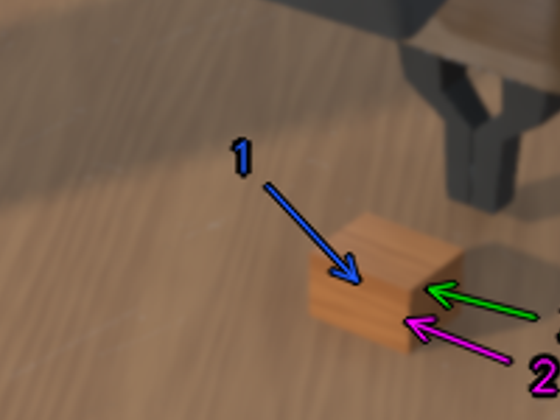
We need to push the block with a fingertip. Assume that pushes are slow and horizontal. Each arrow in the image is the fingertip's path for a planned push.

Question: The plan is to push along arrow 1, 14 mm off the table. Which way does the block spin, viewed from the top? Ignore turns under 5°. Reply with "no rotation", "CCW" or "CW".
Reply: CCW
